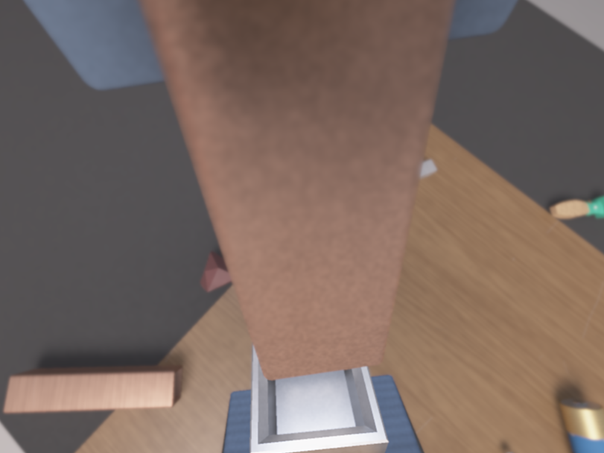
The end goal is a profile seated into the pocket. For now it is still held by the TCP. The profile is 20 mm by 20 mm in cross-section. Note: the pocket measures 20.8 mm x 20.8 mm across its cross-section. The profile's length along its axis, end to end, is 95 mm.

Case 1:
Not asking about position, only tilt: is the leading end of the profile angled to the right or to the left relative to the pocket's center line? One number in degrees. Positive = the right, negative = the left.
0
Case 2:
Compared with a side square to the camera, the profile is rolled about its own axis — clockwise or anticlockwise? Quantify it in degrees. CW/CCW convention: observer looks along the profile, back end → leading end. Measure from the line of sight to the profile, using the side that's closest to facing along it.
6° anticlockwise
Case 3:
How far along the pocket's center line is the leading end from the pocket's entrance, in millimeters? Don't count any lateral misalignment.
24.3 mm
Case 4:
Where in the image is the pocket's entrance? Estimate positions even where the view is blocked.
(309, 376)
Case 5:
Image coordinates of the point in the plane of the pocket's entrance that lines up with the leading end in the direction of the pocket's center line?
(318, 376)
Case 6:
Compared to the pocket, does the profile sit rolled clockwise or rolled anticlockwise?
anticlockwise
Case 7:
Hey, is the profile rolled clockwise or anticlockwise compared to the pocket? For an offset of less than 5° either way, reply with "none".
none
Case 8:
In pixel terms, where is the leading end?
(314, 318)
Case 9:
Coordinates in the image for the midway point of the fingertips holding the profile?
(294, 14)
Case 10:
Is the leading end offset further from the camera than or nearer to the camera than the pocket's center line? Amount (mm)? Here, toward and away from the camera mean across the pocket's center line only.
0.1 mm nearer
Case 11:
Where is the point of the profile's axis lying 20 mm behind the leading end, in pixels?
(307, 240)
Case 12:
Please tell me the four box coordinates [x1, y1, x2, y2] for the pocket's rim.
[265, 332, 365, 432]
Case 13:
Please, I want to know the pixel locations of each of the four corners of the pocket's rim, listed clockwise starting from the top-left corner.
(265, 340), (344, 332), (365, 422), (267, 432)
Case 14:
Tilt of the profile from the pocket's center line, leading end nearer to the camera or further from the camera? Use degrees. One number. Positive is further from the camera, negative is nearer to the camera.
0
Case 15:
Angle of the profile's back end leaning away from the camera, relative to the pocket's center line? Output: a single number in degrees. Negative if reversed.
0
